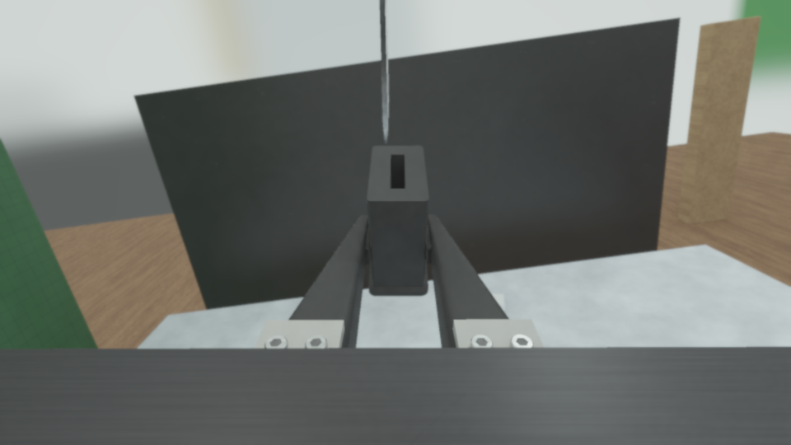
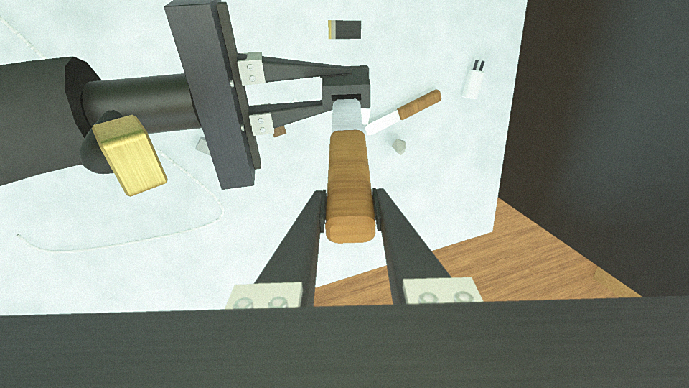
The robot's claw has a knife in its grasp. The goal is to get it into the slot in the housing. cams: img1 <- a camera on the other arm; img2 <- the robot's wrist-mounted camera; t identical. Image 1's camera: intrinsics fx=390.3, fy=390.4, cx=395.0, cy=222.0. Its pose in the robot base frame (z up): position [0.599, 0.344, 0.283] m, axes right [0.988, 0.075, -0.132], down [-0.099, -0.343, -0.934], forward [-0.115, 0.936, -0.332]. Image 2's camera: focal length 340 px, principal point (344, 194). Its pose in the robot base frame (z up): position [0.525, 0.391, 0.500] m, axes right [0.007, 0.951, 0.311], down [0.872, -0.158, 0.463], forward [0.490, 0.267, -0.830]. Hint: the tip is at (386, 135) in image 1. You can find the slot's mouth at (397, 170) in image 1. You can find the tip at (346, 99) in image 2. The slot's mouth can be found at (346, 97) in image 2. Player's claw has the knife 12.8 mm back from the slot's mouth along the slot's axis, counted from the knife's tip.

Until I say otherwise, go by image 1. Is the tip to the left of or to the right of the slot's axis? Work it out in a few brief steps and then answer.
Tip at (386, 135), slot at (397, 170)
Gap along the axis ≈ 12.8 mm
Pushed straight in, it lands at (387, 170)
Its miss has a component of 10.4 px left
Scale that way ≈ 2.98 px/mm
Offset = 10.4 / 2.98 = 3.5 mm
Answer: Left
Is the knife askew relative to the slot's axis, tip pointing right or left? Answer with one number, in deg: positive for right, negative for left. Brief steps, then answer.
Tip at (386, 135)
30 mm back along its center line: (384, 31)
If it were straight, that would be at (384, 31)
The difference has a component of 0.0 px left
At about 3.72 px/mm, that's 0.0 / 3.72 = 0.0 mm
Its tail end leans asin(0.0 / 30) = 0° that way
Answer: 0
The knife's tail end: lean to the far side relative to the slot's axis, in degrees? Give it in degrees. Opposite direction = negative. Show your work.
If it were straight, the knife would be seen about 65° from end-on
It's seen about 65° from end-on
Its tail end leans 65 - 65 = 0°
Answer: 0
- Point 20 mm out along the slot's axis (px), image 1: (397, 113)
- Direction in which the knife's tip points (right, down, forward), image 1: [0.01, 0.79, 0.61]
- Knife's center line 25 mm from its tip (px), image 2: (346, 114)
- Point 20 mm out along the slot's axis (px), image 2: (346, 108)
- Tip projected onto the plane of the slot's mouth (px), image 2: (346, 93)
